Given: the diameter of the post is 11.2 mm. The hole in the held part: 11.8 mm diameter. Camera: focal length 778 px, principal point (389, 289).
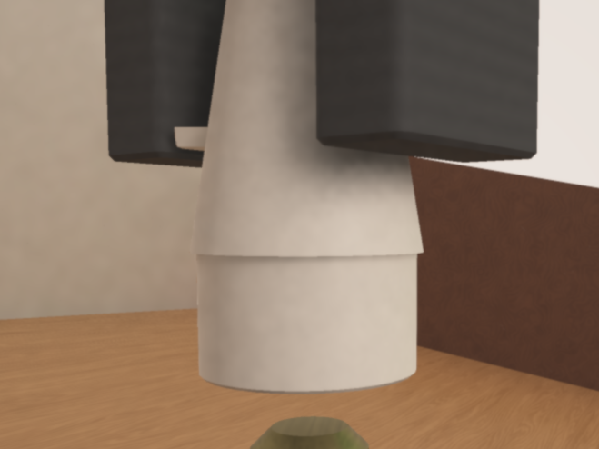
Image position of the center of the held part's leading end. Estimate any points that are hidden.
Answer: (309, 371)
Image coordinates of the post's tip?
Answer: (309, 425)
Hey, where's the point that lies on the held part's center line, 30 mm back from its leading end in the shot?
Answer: (306, 43)
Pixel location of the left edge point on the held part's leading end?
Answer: (199, 373)
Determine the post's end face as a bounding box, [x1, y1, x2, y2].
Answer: [271, 416, 347, 436]
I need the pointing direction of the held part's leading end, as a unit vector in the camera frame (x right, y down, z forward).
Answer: [0.00, 1.00, 0.08]
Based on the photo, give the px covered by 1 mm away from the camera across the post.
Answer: 2.7
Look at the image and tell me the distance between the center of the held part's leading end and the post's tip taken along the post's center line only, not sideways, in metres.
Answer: 0.0052 m
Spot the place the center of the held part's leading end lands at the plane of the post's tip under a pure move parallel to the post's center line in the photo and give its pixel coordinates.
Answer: (309, 425)
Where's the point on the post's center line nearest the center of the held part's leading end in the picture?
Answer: (309, 371)
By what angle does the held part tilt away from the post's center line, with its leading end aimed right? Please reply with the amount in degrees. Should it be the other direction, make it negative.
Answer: 0
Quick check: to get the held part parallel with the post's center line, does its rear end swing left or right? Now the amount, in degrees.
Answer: 0°
